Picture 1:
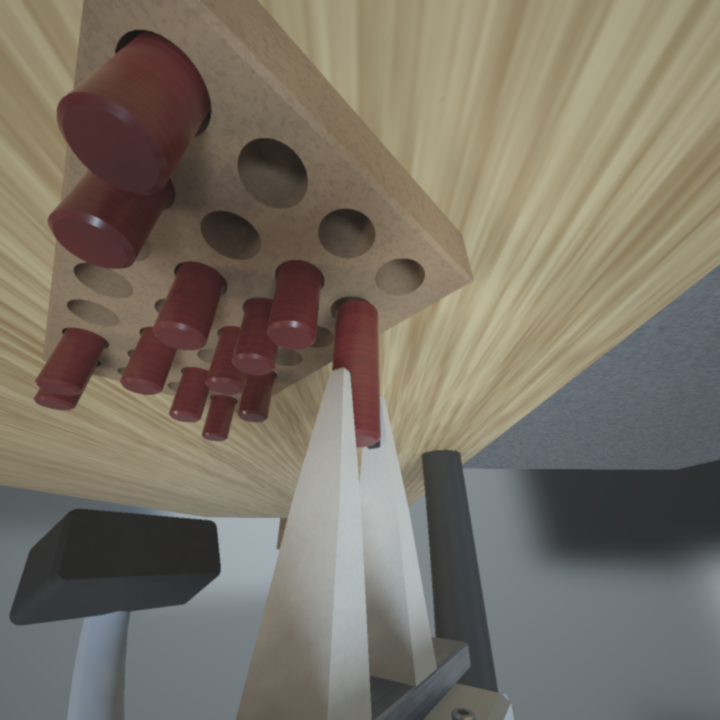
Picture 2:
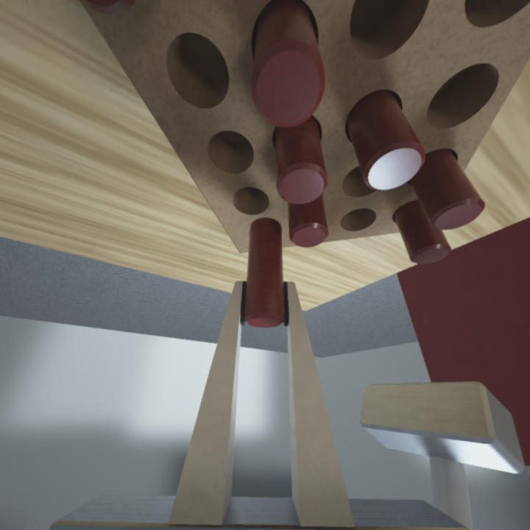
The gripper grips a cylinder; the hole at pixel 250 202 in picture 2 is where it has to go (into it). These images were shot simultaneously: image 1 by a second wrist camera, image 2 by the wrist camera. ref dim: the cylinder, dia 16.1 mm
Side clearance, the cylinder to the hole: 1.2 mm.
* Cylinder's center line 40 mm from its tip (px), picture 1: [354, 411]
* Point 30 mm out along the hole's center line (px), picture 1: [350, 373]
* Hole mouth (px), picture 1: [352, 311]
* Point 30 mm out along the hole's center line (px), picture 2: [247, 251]
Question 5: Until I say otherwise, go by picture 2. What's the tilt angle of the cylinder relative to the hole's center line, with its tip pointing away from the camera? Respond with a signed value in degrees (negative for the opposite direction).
0
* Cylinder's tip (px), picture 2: [265, 226]
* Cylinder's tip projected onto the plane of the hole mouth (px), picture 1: [357, 294]
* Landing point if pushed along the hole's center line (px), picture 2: [266, 212]
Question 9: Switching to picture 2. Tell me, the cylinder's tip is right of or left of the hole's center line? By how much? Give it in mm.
Right, 8 mm
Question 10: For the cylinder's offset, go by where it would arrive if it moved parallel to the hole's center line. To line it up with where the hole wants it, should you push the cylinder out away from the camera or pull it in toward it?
Pull in
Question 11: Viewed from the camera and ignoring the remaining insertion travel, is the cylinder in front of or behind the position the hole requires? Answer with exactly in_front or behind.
behind
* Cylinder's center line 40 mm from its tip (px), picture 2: [264, 300]
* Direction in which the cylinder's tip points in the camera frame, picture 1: [0.01, -0.86, 0.51]
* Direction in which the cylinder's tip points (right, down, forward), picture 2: [0.01, -0.86, 0.51]
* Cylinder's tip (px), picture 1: [357, 312]
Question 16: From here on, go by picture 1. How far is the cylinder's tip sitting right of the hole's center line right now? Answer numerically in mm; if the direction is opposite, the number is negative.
2
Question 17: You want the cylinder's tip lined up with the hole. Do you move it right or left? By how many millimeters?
Left, 2 mm
